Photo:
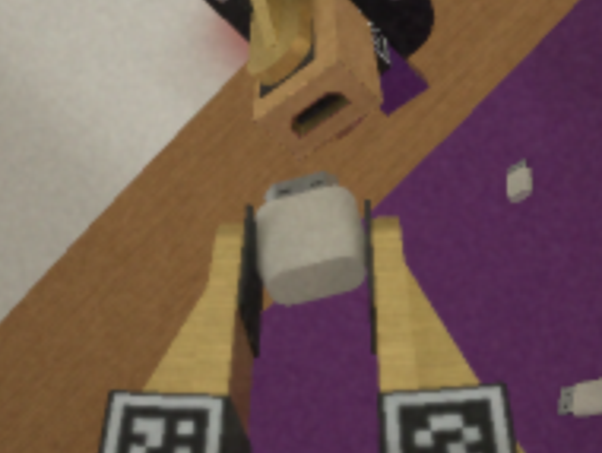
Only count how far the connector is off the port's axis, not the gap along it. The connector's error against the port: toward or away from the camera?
Toward
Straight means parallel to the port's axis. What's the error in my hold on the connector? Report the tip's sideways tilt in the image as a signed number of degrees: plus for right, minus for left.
-4°
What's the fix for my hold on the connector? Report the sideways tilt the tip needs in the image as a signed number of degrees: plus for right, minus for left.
4°
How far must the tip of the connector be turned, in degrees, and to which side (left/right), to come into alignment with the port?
4 degrees, right
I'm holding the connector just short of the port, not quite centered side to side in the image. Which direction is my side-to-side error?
Leftward.
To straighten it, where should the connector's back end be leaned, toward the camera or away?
It should be leaned away from the camera.
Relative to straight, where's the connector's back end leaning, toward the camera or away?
It's leaning toward the camera.
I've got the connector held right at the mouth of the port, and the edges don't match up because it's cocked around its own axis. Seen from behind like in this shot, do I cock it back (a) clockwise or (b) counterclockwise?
b
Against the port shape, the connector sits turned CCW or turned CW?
CW
